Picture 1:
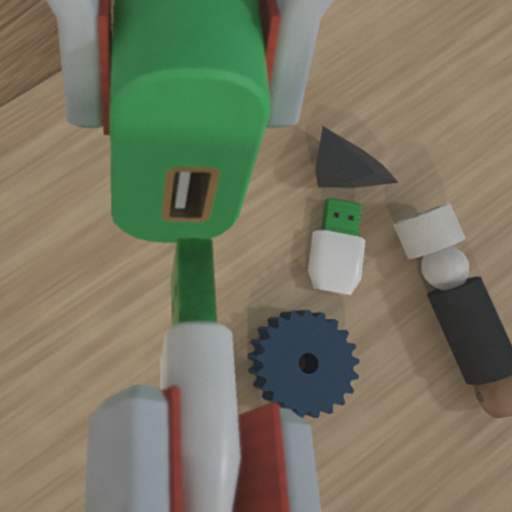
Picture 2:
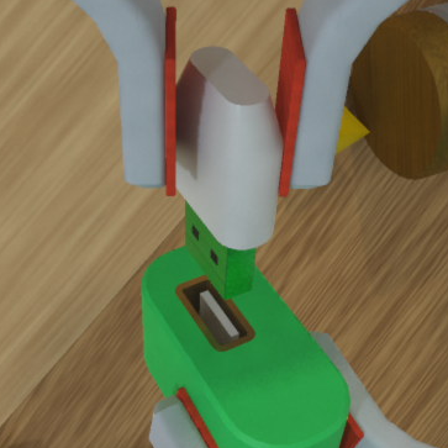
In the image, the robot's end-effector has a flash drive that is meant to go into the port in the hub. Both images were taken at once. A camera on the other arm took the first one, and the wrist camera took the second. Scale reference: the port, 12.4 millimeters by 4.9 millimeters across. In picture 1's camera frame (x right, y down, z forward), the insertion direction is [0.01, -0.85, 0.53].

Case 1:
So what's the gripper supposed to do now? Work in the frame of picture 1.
It's lined up and straight, so push it straight in.
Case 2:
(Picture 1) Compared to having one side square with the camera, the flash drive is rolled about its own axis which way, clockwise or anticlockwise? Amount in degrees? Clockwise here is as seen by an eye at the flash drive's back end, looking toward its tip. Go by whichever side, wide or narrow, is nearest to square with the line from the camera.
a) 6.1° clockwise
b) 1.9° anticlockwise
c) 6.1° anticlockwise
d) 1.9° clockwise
a
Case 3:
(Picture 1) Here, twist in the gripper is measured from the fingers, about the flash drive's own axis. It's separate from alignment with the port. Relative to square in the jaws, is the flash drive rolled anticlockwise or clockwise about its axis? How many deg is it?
27.5° anticlockwise
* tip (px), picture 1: (190, 258)
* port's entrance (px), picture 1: (189, 195)
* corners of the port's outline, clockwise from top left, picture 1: (174, 171), (211, 171), (201, 218), (168, 217)
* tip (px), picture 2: (217, 267)
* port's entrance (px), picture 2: (214, 311)
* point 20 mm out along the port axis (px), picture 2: (219, 215)
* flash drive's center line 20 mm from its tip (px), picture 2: (223, 158)
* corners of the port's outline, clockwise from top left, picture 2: (180, 289), (208, 279), (249, 334), (220, 346)
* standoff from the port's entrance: 9.7 mm
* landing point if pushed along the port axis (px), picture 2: (214, 311)
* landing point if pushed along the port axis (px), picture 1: (188, 195)
